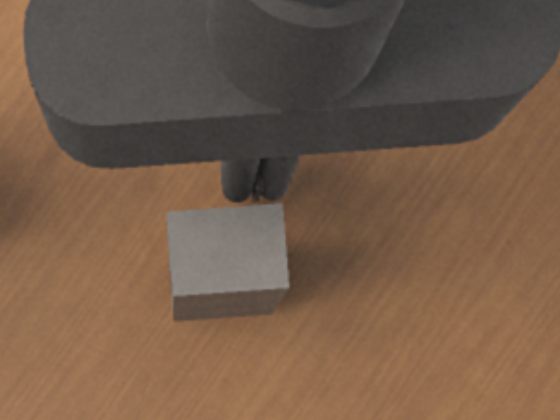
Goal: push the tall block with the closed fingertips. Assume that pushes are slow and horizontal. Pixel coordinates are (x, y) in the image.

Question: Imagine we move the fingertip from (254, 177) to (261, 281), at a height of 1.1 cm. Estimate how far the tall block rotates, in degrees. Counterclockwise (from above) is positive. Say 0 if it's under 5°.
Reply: -48
